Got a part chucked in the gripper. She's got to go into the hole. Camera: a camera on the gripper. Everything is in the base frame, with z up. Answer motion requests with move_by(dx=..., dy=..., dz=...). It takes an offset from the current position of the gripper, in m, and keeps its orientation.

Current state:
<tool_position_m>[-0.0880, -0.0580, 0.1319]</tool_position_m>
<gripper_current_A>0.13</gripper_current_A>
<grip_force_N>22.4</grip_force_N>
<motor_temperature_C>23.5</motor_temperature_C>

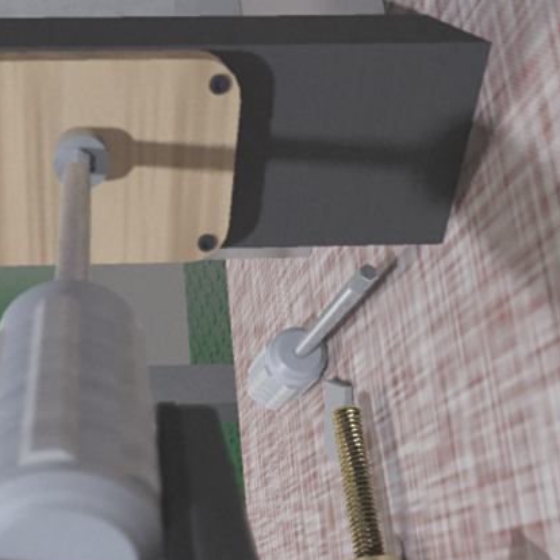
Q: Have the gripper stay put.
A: move_by(dx=0.0000, dy=0.0000, dz=0.0000)
